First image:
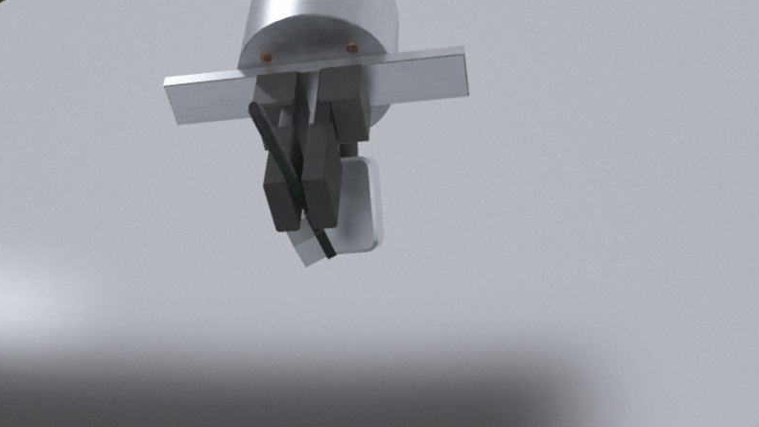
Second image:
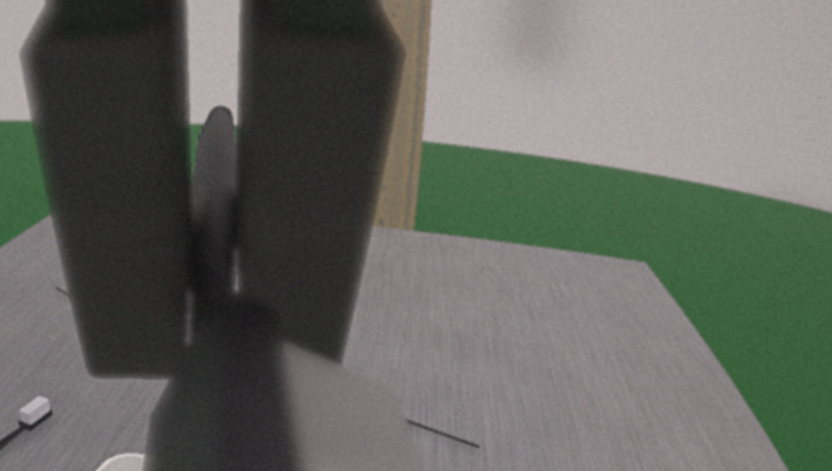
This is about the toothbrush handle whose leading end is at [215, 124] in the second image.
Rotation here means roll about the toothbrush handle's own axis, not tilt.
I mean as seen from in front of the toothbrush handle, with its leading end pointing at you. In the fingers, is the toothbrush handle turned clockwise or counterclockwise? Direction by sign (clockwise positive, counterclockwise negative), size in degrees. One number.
-25
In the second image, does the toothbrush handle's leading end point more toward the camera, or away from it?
Away
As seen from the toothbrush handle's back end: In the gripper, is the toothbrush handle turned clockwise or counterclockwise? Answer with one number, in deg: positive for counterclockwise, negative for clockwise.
-25
